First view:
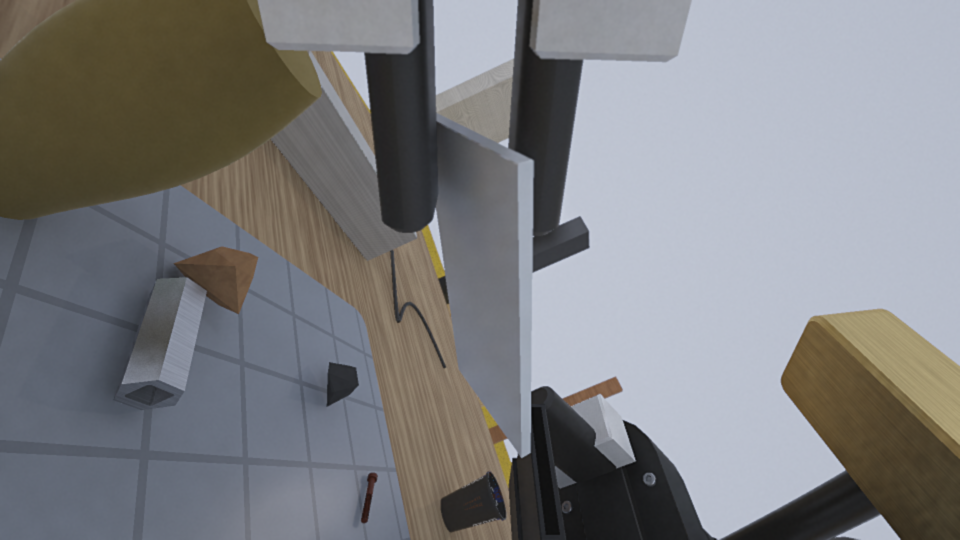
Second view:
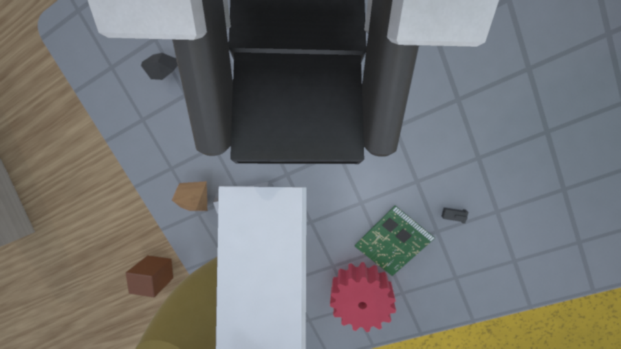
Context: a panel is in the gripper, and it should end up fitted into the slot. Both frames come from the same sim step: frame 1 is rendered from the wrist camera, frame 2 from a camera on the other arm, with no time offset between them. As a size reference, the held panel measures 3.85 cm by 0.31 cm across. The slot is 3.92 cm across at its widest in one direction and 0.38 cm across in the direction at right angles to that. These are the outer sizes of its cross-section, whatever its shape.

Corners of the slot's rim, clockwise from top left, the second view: (236, 161), (358, 161), (356, 163), (238, 163)
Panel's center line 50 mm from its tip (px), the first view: (480, 282)
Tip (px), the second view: (259, 186)
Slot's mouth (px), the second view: (298, 162)
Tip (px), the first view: (491, 407)
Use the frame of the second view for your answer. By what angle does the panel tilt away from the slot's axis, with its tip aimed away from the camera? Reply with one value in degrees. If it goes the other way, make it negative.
-5
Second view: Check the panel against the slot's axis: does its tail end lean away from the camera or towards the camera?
Away
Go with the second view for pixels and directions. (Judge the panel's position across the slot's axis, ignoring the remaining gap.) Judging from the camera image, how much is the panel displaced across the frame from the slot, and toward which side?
13.3 mm toward the left
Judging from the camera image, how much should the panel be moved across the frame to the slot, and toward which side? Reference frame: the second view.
13.3 mm toward the right
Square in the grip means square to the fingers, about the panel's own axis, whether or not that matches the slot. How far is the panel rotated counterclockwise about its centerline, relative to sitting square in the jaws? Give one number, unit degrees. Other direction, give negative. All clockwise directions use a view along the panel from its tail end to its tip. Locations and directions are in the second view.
30
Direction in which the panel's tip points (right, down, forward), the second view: [0.00, -1.00, 0.04]
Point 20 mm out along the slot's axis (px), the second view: (297, 224)
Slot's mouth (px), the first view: (543, 462)
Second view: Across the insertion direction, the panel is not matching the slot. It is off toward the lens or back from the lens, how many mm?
Back from the lens, 16.6 mm.
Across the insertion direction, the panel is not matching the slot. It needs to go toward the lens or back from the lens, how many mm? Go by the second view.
Toward the lens, 16.6 mm.
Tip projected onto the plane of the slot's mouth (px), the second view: (259, 169)
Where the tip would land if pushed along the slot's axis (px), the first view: (490, 419)
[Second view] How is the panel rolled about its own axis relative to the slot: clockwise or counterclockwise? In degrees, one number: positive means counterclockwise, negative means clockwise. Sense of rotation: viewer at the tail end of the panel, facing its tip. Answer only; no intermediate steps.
30
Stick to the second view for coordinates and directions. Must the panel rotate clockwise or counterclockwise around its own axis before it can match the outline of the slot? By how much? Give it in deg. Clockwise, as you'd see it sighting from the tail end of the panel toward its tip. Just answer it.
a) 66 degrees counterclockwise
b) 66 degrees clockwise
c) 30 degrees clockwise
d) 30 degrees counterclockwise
c
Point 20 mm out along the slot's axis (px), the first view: (552, 423)
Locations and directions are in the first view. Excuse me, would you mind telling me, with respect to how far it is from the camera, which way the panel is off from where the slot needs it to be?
Too far from the camera
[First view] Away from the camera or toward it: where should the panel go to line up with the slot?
Toward it
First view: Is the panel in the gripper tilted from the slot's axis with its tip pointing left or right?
Right
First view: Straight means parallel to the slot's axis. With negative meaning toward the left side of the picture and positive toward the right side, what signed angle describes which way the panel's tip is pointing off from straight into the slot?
+5°
